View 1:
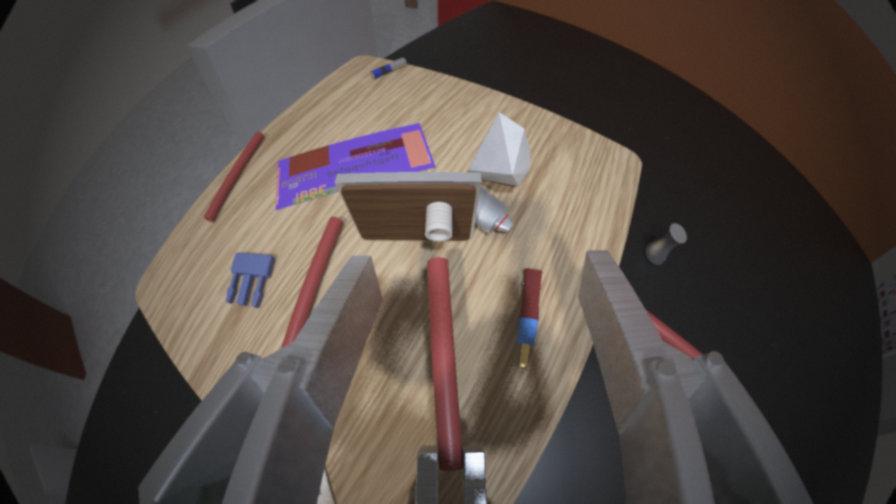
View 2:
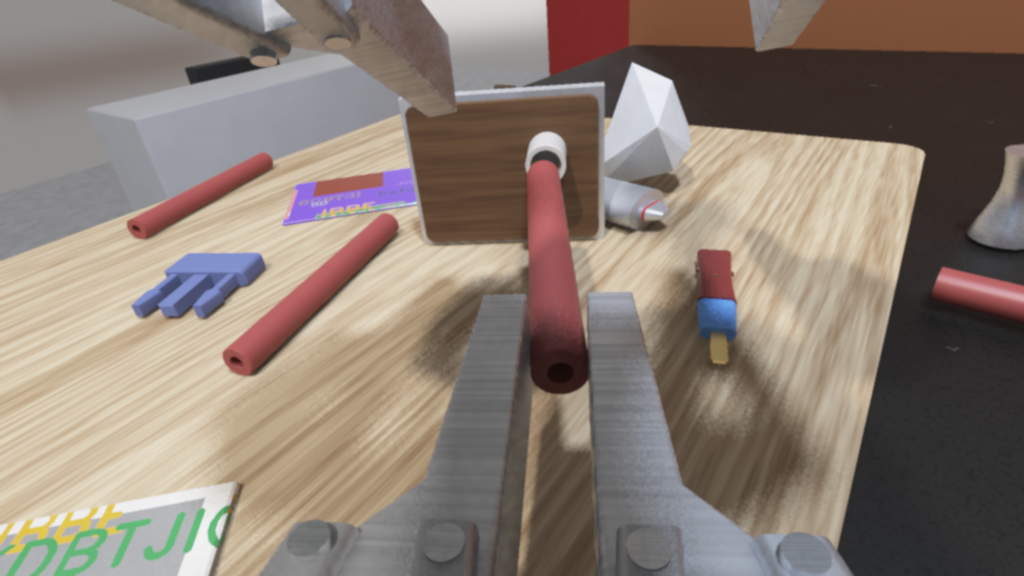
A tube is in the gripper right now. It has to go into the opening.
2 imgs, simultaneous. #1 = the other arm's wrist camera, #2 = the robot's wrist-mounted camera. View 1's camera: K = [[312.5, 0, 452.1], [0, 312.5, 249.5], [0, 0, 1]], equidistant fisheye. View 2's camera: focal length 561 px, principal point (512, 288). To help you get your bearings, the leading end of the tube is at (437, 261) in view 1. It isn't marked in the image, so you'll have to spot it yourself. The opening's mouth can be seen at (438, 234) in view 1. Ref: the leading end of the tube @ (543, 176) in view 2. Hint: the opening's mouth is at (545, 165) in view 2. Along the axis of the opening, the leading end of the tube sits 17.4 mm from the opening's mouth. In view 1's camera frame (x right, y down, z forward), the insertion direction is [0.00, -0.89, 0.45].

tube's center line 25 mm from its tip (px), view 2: (545, 205)
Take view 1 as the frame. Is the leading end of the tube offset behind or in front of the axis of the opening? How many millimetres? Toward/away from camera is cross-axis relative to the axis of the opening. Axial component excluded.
2.4 mm in front
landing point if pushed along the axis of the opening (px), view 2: (545, 159)
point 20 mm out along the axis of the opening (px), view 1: (437, 268)
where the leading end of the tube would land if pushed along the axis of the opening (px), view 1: (438, 232)
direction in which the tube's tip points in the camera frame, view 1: [-0.07, -0.89, 0.44]
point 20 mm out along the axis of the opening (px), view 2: (543, 185)
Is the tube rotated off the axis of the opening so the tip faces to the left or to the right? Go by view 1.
left
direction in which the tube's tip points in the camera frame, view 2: [0.02, -0.52, 0.85]
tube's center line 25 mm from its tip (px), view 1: (440, 307)
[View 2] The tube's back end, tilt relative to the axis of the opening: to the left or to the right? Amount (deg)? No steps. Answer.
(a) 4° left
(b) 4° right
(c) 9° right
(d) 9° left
b
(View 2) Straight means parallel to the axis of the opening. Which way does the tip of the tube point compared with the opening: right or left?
Left
